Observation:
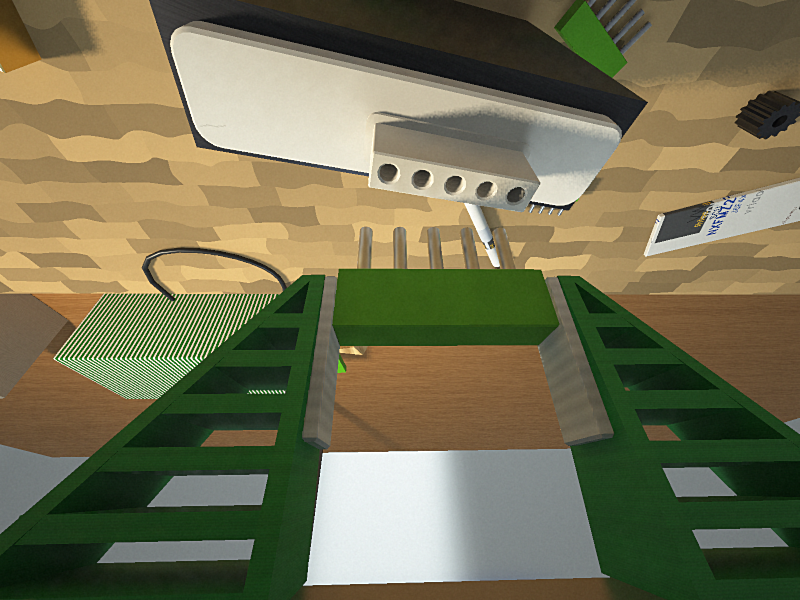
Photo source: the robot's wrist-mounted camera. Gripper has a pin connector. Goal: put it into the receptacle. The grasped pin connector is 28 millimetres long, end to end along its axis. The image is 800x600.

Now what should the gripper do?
Tilt the pin connector's tail end 2° right and 6° towards the camera, pivoting on its leading end. Twist it 10° clockwise, as seen from its tail end. Move the pin connector 7.1 mm right and 5.5 mm towards the camera. Then slide it straight in.
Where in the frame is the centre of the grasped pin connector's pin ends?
[433, 231]
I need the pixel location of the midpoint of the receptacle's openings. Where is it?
[454, 185]
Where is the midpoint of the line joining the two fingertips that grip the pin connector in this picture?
[438, 290]
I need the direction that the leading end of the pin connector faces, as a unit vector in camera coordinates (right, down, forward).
[-0.01, -0.85, 0.53]
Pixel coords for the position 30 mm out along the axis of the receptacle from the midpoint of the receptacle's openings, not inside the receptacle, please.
[478, 277]
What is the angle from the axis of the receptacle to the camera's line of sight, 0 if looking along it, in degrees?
32
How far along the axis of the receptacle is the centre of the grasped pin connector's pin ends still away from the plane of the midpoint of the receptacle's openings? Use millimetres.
8.2 mm
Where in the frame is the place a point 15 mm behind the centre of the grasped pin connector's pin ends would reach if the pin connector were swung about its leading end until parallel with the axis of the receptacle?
[439, 277]
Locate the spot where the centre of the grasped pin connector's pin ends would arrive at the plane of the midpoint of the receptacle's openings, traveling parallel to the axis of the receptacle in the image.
[430, 211]
